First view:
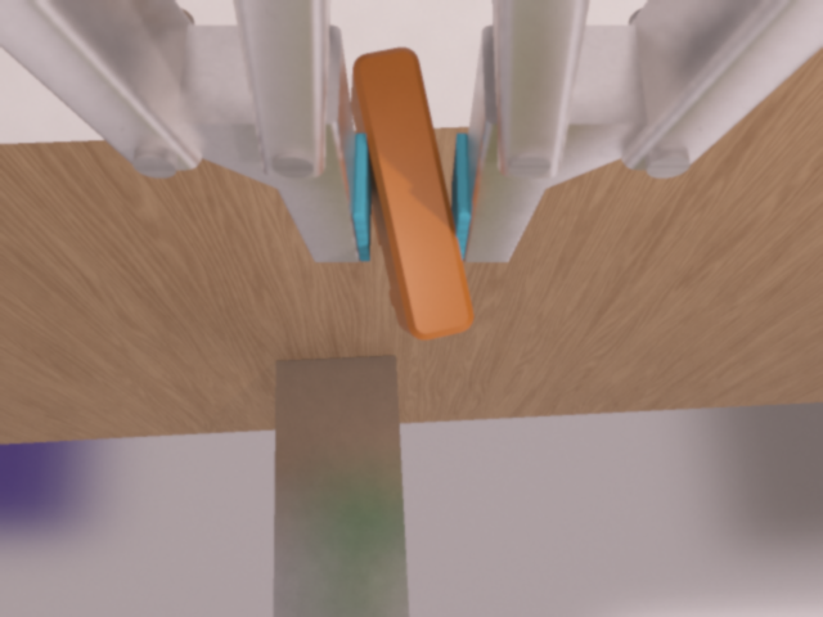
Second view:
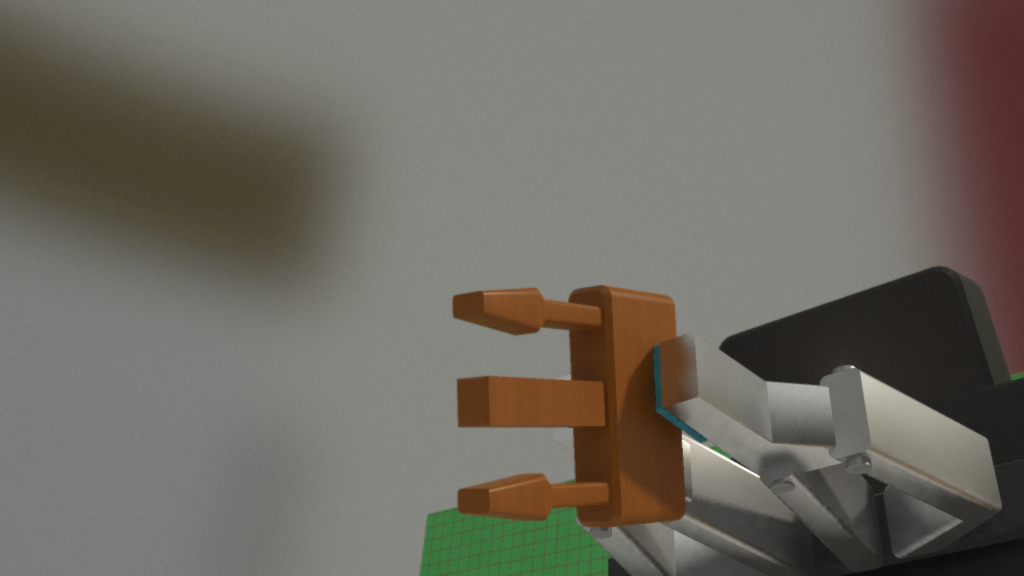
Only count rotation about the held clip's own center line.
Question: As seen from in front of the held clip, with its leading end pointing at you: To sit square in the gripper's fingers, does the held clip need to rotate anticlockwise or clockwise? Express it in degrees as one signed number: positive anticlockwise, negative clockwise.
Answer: 12.3

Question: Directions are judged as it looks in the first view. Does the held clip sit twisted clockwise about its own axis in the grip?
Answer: no

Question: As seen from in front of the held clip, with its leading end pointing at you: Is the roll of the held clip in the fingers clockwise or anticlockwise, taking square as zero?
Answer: clockwise
